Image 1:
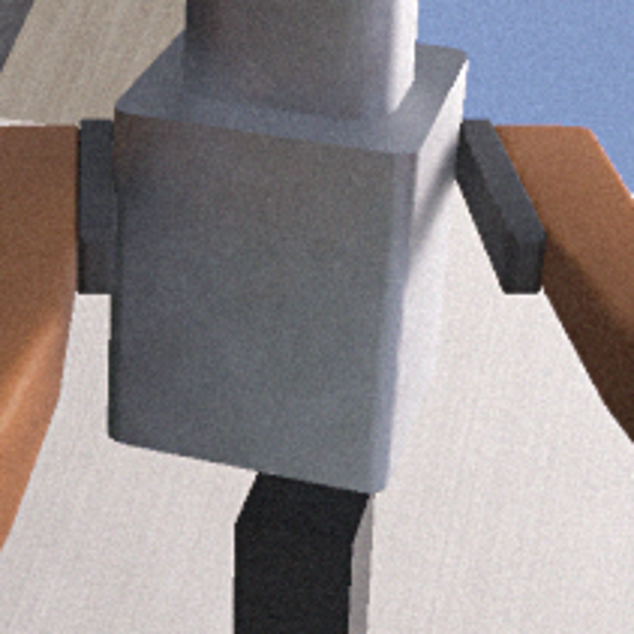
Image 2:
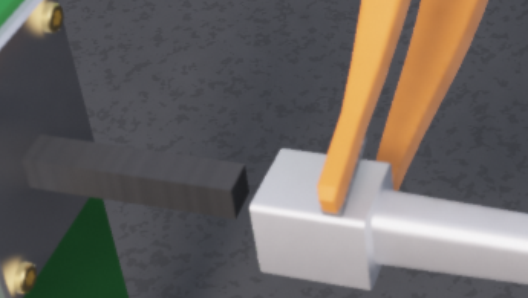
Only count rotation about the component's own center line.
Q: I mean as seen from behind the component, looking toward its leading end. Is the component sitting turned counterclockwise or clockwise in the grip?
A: Clockwise
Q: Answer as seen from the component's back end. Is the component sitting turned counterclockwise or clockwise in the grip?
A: Clockwise
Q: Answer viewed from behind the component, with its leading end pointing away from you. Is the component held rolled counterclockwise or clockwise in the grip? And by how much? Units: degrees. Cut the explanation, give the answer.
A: Clockwise, 19°
